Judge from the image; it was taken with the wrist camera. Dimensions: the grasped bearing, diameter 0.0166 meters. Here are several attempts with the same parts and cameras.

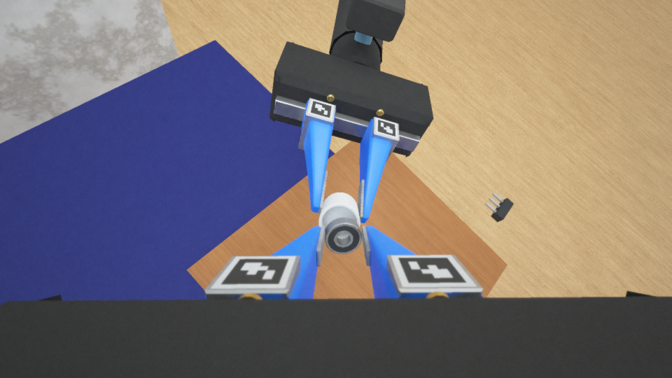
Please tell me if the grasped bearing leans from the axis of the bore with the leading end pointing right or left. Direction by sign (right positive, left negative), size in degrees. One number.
-6
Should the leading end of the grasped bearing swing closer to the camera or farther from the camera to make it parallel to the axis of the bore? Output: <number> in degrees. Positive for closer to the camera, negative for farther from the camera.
-12
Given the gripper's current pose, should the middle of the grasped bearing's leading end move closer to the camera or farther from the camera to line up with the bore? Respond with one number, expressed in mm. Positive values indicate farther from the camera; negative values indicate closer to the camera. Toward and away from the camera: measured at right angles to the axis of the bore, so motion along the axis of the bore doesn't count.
-1.8

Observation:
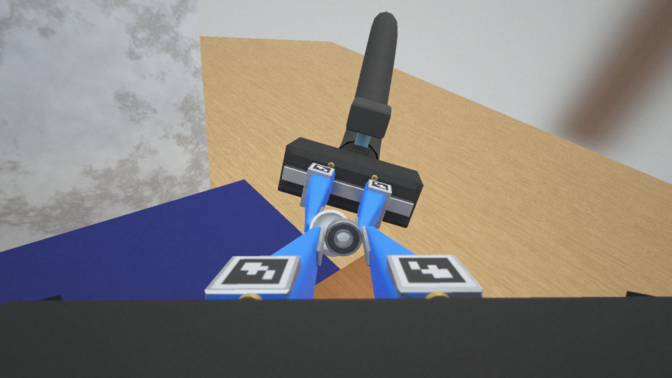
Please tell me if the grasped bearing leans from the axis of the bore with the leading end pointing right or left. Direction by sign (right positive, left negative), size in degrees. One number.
-2
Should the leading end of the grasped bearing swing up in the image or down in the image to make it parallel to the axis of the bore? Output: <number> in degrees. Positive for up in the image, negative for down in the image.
-32
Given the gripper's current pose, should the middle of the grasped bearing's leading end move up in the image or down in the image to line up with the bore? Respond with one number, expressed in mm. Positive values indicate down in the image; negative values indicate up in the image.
-4.0

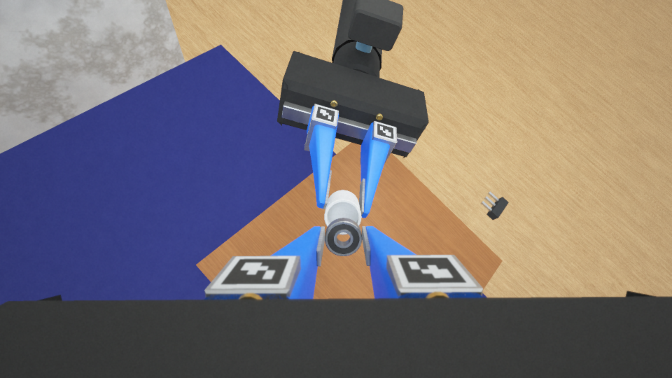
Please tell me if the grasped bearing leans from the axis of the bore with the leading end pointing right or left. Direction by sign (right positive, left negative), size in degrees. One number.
0
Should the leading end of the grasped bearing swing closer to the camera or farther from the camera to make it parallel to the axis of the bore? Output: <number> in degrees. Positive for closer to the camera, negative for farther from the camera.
0
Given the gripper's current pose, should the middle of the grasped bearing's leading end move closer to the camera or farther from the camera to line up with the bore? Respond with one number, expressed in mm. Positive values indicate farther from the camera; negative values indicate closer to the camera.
-0.2

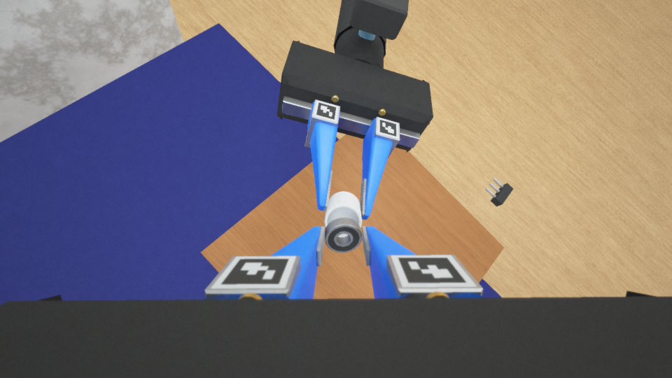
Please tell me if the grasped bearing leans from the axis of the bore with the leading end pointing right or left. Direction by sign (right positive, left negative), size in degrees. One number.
-7
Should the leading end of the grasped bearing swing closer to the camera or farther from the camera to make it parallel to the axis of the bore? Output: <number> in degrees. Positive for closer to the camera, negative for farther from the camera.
-14
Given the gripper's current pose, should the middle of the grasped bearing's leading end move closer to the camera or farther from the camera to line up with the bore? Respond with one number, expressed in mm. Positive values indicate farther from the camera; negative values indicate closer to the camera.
5.1

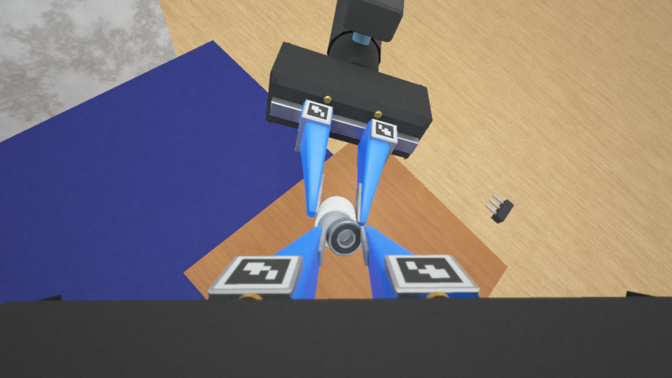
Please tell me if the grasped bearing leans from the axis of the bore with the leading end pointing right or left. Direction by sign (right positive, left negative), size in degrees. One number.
-15
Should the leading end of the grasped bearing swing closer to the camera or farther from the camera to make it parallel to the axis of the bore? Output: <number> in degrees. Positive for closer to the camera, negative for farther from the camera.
-1
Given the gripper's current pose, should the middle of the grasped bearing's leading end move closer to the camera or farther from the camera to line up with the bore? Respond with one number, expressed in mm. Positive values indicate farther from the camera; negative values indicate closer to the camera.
-1.2

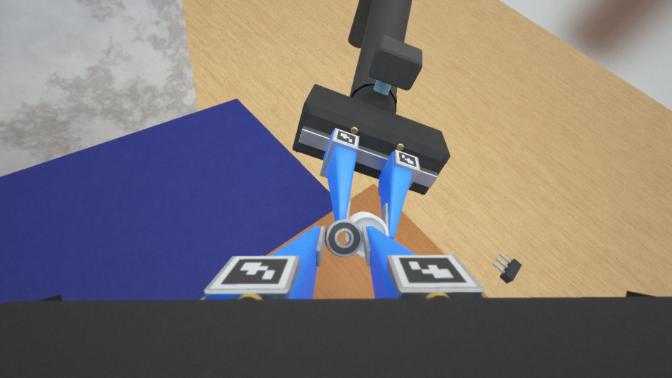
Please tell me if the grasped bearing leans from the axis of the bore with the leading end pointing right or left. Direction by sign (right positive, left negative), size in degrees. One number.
-9
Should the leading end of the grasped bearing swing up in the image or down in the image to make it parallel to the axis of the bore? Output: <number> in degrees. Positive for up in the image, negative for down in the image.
7
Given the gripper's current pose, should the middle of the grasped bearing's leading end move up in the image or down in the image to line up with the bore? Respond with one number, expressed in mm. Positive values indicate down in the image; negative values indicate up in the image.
-0.5

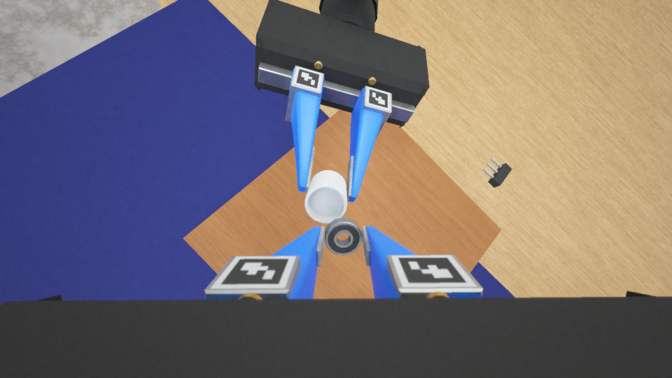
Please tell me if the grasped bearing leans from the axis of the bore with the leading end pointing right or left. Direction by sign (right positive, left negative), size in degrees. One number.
-5
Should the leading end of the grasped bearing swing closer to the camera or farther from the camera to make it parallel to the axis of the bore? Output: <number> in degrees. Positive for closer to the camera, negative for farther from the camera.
2
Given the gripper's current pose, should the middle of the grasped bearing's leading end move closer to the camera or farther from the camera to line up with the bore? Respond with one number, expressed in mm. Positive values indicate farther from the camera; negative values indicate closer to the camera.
-10.3
